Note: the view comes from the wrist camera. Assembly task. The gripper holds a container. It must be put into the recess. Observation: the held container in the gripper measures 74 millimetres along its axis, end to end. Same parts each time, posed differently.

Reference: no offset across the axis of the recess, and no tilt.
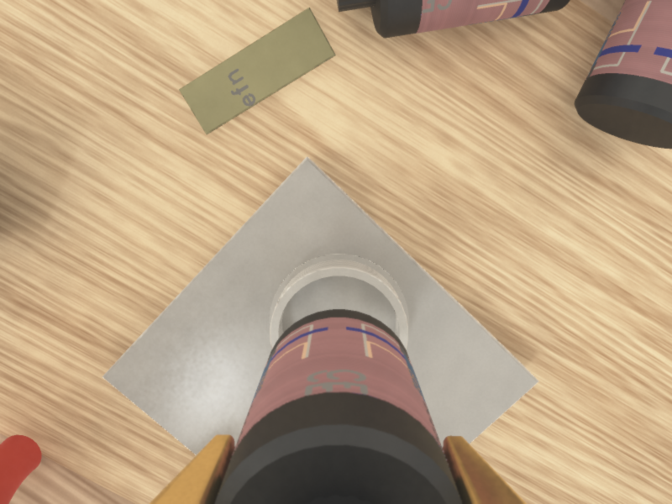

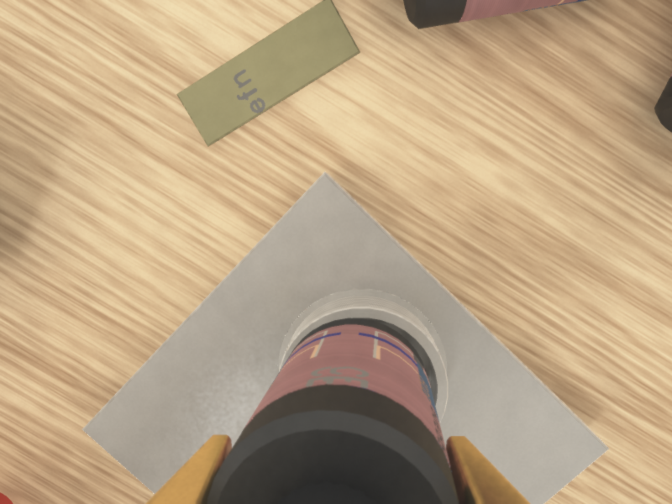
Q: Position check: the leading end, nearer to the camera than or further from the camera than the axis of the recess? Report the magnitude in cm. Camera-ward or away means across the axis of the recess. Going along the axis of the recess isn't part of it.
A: 0.1 cm nearer

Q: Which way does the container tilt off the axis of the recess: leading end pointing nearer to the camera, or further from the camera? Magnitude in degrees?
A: 2° further

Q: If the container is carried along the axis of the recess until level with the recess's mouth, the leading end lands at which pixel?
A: [355, 385]

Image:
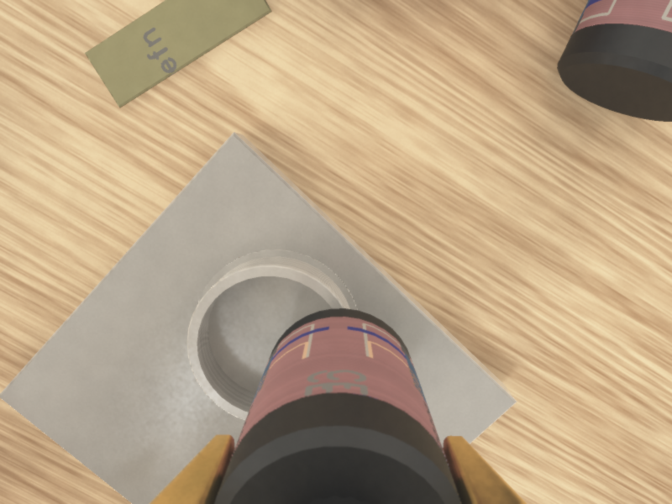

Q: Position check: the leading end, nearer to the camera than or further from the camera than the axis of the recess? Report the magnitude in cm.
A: 0.3 cm further

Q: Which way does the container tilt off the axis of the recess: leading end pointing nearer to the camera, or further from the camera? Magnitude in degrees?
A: 0°

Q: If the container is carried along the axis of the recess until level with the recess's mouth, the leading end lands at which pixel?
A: [340, 369]

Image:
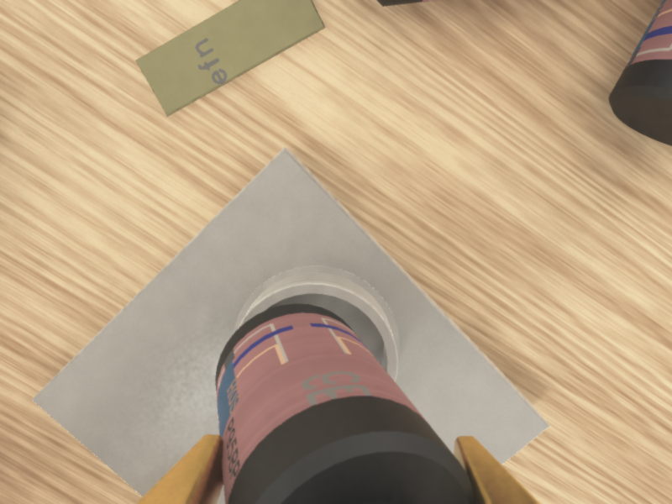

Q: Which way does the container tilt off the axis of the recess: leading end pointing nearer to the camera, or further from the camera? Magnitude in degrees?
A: 0°

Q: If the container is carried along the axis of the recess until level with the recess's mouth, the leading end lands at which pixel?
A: [292, 362]

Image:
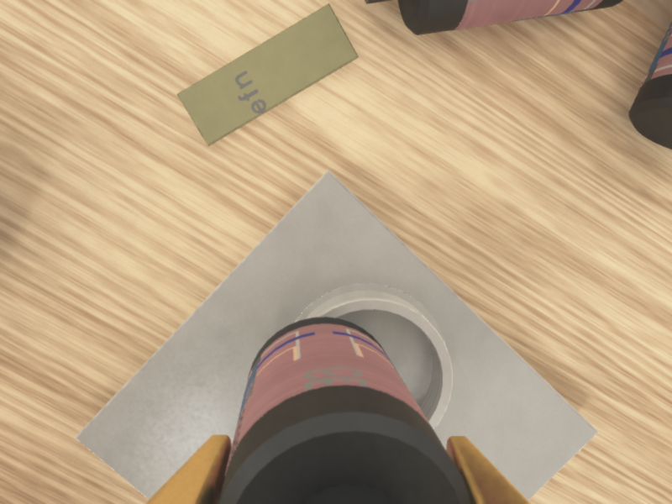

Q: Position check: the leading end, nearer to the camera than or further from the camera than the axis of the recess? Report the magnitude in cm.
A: 0.2 cm nearer

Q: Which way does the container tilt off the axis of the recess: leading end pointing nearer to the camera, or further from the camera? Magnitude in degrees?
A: 1° nearer

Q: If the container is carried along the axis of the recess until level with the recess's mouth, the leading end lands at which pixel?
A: [321, 381]

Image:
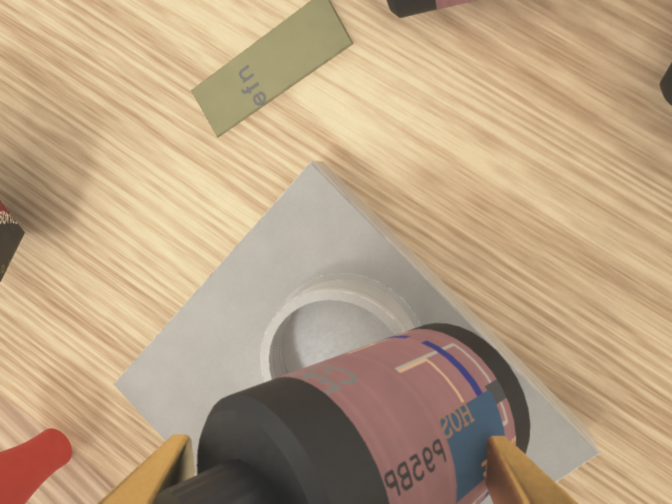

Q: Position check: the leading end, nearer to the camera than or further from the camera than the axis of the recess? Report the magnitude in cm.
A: 1.0 cm nearer

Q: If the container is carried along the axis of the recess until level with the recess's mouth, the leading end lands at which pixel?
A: [455, 379]

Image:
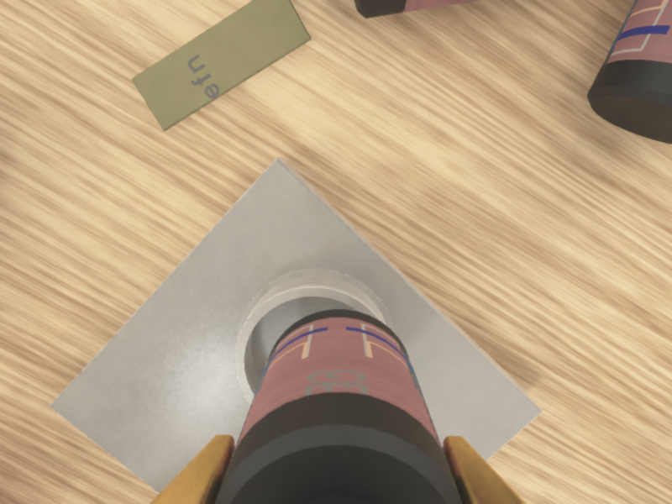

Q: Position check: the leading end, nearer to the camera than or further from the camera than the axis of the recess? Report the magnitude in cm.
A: 0.2 cm nearer

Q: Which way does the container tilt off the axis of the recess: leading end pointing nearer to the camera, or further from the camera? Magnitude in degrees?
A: 1° further

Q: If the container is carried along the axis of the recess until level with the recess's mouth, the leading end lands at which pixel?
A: [338, 360]

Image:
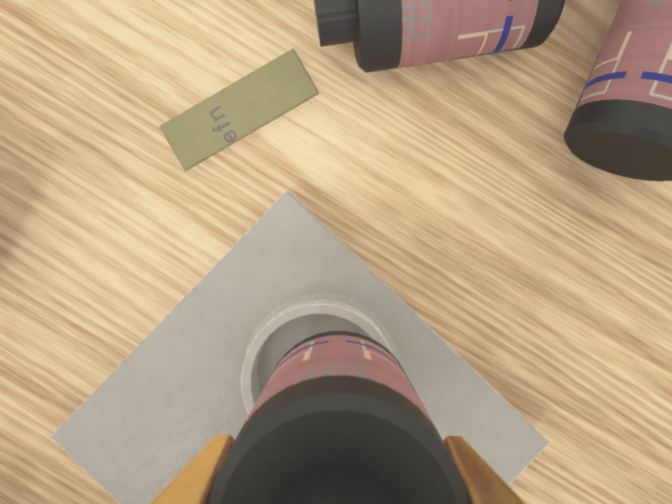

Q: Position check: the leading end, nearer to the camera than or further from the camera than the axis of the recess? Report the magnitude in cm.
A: 0.1 cm further

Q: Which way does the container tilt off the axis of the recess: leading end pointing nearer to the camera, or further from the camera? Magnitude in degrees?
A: 0°

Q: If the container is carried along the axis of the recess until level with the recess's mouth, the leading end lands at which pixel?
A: [338, 388]
